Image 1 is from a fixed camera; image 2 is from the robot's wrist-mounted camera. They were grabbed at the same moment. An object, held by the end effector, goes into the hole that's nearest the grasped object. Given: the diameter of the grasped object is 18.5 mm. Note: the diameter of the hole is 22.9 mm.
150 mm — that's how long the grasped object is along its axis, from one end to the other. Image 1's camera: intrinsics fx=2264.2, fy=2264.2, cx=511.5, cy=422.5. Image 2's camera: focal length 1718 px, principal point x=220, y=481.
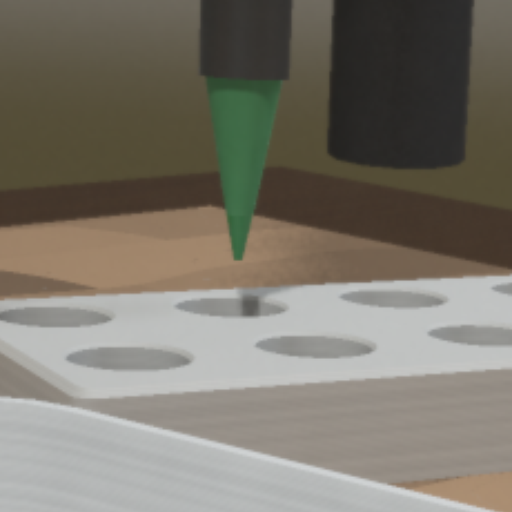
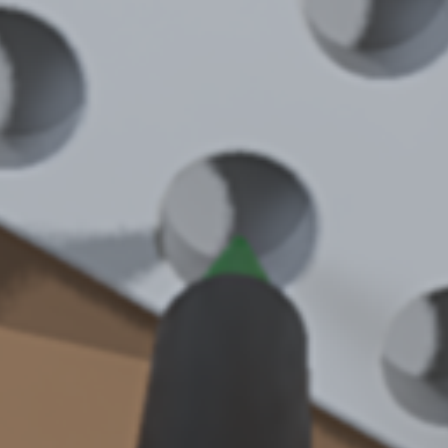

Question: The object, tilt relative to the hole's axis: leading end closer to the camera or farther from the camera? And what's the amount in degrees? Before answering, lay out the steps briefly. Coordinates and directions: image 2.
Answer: Leading end at x=238, y=241
50 mm back along its center line: x=229, y=387
If it were straight, that would be at x=245, y=377
The difference has a component of 10.0 px farther from the camera
At about 8.2 px/mm, that's 10.0 / 8.2 = 1.2 mm
Its tail end leans asin(1.2 / 50) = 1° that way, so its leading end points closer to the camera
Final answer: Closer, 1 deg
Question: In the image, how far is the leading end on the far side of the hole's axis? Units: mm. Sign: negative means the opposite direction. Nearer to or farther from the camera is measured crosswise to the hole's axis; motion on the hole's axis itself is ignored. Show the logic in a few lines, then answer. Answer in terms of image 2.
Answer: Image 2: leading end at x=238, y=241, hole at x=238, y=231
Image 1: leading end at x=238, y=259, hole at x=230, y=305
Let g be the gap along the axis, d the offset away from image 2's camera, and s the offset to the right in image 2
s ≈ 0.0 mm
In image 2 it looks 1.4 mm out along the axis: 0.3 g + 0.95 d = 1.4
In image 1 it looks 9.4 mm out along the axis: 0.98 g + 0.1 d - 0.17 s = 9.4
Solving: g = 9.8 mm, d = -1.6 mm
Final answer: -1.6
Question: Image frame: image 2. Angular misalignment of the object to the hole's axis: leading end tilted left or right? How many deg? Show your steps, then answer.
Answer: Leading end at x=238, y=241
50 mm back along its center line: x=229, y=387
If it were straight, that would be at x=245, y=377
The difference has a component of 16.8 px left
At about 8.85 px/mm, that's 16.8 / 8.85 = 1.9 mm
Its tail end leans asin(1.9 / 50) = 2° that way, so its leading end points right
Final answer: Right, 2 deg
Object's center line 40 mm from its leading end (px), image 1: x=244, y=64
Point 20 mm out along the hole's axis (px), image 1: x=233, y=210
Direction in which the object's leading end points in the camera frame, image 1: [-0.06, 0.98, 0.20]
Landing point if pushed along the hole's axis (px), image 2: x=238, y=220
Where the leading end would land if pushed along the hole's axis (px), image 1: x=236, y=306
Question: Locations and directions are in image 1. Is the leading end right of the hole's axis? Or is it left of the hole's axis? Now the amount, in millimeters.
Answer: Right, 1.3 mm
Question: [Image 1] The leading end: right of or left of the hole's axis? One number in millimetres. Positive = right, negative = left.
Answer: +1.3
